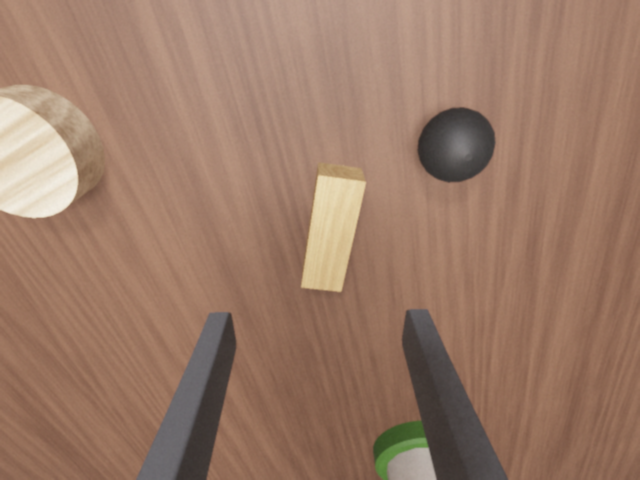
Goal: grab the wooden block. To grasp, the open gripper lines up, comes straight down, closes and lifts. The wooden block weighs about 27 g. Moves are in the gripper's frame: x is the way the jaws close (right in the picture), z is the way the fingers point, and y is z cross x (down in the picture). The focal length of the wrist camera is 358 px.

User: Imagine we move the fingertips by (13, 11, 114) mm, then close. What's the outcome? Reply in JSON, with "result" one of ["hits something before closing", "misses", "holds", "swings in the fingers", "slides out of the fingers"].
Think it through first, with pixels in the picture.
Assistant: Open fingertips: (293, 208) and (384, 207)
Their height above the table: 6 mm
Way in: clear.
The fingers overlap it by 16 mm from their tips.
Width at the pads: 28 mm
Once gripped, the pads press on it head-on.
Weight: about 27 g
Center of mass: (330, 230), 13 mm horizontally from the middle of where it's gripped
The pads can hold that.
Answer: {"result": "holds"}

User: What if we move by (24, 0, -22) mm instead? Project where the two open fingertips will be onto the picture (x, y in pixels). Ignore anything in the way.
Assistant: (306, 383) and (507, 379)

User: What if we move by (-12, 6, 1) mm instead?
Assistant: (202, 338) and (366, 336)

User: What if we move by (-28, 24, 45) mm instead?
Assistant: (200, 298) and (318, 296)

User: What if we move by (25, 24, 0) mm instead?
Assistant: (310, 375) and (464, 372)

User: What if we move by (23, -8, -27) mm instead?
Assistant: (301, 381) and (520, 378)

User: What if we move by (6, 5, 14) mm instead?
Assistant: (259, 309) and (410, 307)

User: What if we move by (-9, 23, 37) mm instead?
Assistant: (237, 307) and (361, 305)

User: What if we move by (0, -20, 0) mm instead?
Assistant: (225, 278) and (411, 276)
